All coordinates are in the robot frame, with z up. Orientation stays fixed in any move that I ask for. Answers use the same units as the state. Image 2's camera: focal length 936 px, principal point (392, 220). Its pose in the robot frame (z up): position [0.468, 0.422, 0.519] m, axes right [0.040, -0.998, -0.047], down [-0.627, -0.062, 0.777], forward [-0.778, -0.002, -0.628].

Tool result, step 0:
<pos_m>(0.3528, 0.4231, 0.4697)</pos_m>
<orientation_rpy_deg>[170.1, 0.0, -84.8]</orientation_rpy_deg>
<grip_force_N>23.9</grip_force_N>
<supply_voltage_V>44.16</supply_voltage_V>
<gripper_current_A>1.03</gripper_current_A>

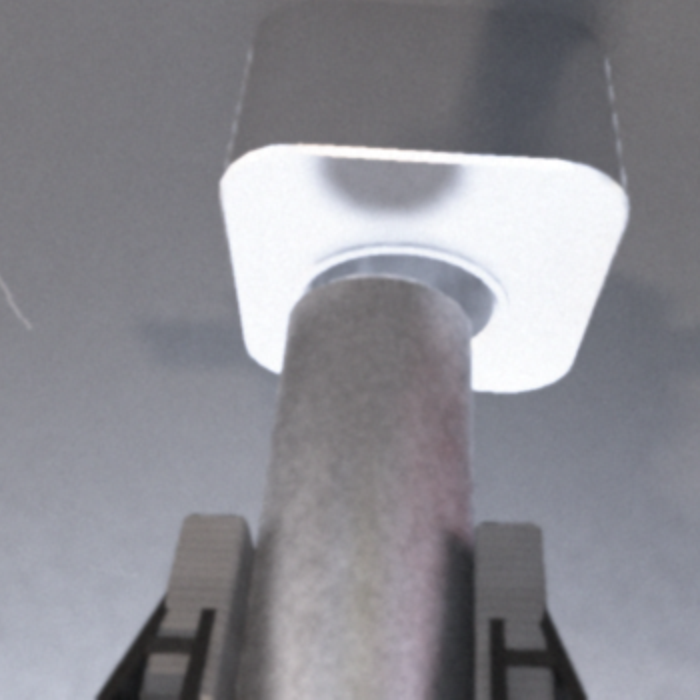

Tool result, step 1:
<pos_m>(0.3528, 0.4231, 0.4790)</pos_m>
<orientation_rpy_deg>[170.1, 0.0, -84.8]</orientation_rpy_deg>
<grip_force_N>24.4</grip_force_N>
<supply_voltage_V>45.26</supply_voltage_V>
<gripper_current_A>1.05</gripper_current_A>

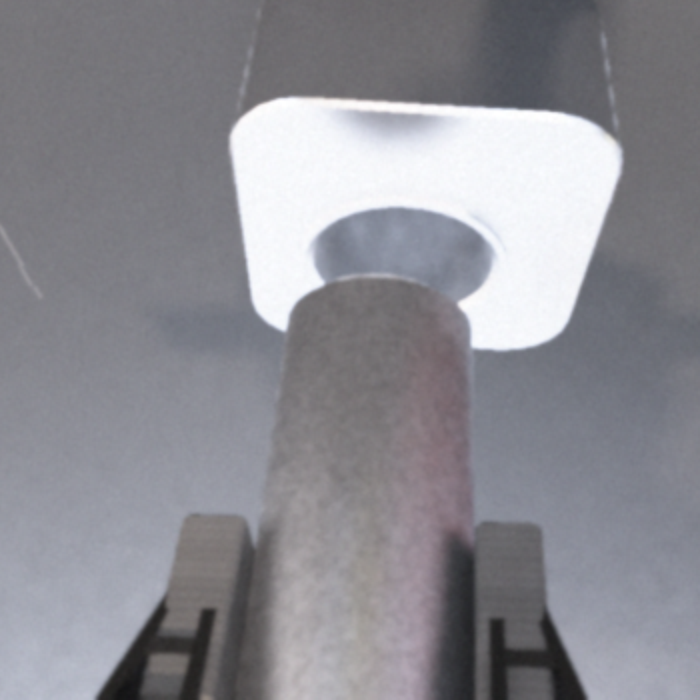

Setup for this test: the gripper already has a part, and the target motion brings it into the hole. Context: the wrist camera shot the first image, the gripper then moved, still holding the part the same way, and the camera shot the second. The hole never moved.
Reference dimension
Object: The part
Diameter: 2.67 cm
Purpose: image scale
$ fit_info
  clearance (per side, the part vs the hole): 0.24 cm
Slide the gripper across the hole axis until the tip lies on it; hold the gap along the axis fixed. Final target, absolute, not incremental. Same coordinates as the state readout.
(0.3356, 0.4200, 0.4790)

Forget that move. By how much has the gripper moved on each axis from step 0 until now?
(0.0000, 0.0000, 0.0093)
